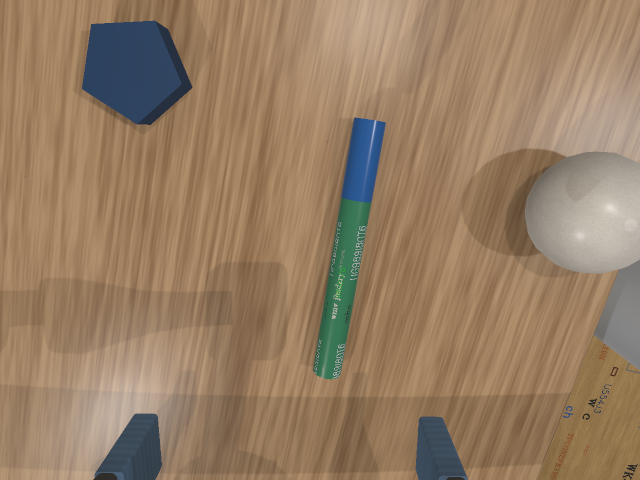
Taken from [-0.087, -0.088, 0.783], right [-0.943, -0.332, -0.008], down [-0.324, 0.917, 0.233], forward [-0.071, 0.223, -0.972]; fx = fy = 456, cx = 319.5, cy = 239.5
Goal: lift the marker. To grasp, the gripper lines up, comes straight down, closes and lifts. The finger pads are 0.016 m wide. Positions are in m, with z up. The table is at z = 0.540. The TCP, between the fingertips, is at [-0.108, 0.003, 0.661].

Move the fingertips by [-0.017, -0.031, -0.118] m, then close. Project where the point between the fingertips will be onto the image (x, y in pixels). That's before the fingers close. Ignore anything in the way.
[351, 260]

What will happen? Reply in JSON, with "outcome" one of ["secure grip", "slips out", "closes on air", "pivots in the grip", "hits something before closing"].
{"outcome": "secure grip"}
